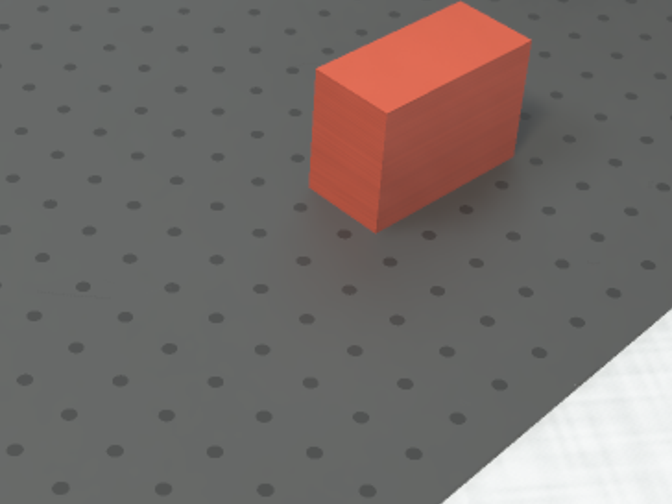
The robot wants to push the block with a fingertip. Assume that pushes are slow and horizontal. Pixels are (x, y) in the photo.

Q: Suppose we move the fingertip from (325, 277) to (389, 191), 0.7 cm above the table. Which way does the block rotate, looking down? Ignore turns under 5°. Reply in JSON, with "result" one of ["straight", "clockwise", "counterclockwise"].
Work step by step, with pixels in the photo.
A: In the photo, it goes mostly up.
The center of mass is at (419, 114). Projected to the push's height, it's at (414, 152).
The push's line passes through the center of mass.
Pushing up, through the center of mass, slides it with almost no turn.
Answer: {"result": "straight"}
